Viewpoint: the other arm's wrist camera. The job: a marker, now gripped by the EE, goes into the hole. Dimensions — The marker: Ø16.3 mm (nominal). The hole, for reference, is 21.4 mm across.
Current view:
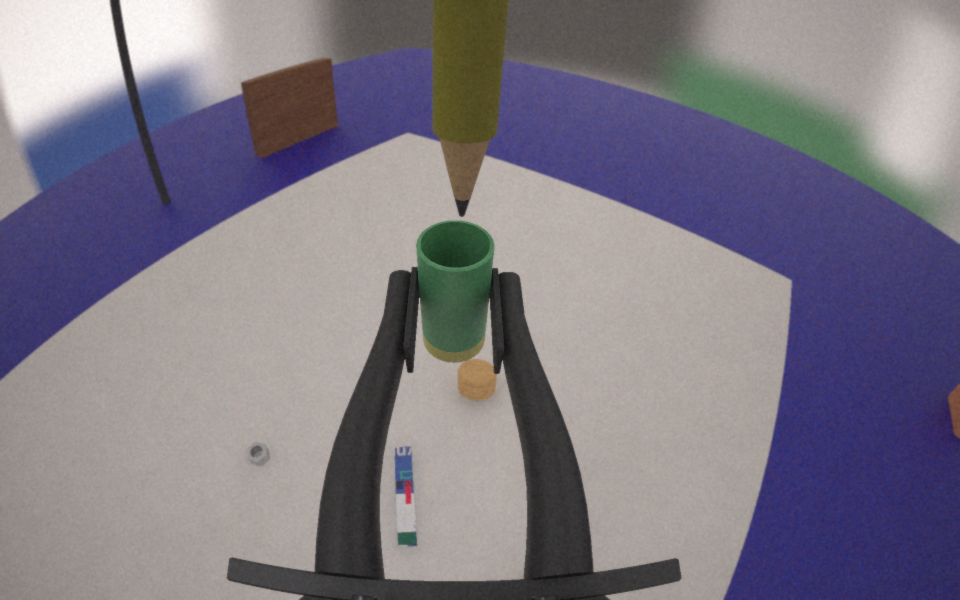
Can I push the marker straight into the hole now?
Yes. It's lined up and straight, so slide it straight in.
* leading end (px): [461, 215]
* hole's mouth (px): [455, 243]
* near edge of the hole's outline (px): [454, 267]
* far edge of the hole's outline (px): [456, 222]
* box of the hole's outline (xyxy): [420, 222, 490, 267]
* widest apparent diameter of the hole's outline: 70 px
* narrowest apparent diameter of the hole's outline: 45 px
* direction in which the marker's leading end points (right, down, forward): [-0.05, 0.67, 0.74]
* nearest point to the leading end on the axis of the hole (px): [455, 215]
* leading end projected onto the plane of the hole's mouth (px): [460, 242]
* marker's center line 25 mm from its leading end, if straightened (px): [464, 138]
